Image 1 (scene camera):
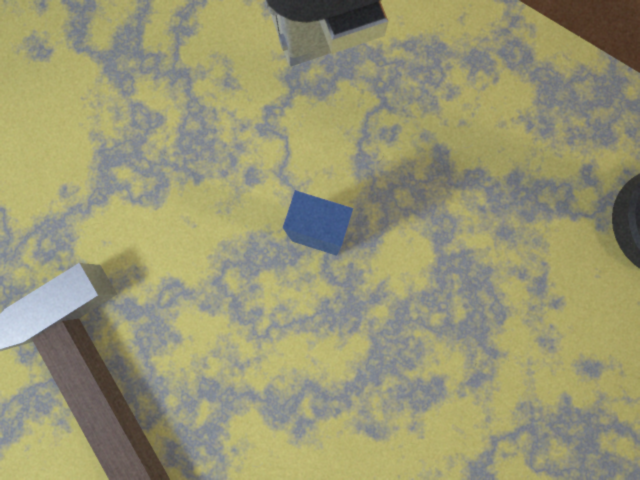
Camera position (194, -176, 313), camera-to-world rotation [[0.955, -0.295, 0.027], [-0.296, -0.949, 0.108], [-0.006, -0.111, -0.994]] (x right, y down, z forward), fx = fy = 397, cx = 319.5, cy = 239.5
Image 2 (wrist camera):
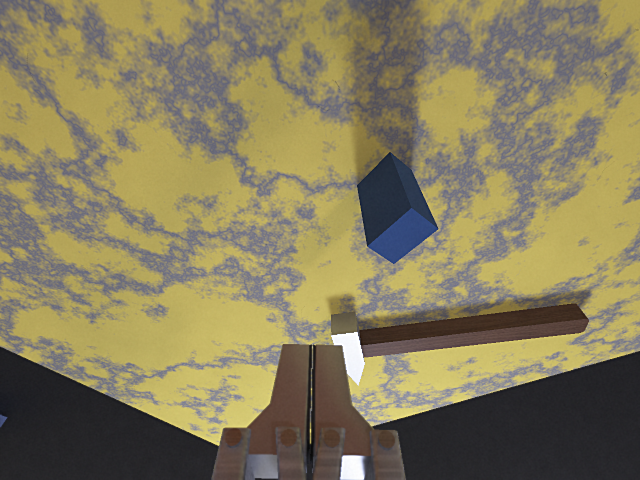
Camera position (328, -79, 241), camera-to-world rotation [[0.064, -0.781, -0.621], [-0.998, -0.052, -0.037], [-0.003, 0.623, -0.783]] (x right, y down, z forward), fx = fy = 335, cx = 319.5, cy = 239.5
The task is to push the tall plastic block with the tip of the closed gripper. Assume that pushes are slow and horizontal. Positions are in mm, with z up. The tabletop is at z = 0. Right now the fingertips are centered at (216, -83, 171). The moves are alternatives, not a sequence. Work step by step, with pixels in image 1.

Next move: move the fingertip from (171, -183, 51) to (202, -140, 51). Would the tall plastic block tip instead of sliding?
Center of mass: (318, 227)
Path: (292, 305) to (316, 228)
The push is 51 mm up, and the edge of the base is 12 mm past the center of mass.
Tipping takes table friction over about 0.2, and most tables have more.
Answer: Yes

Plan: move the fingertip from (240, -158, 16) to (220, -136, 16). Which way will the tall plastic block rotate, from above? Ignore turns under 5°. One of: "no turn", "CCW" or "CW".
Center of mass: (318, 227)
Path: (373, 242) to (338, 222)
Looking along the push, its line passes 13 mm right of the center of mass.
Pushing on the right turns it counterclockwise.
Answer: CCW
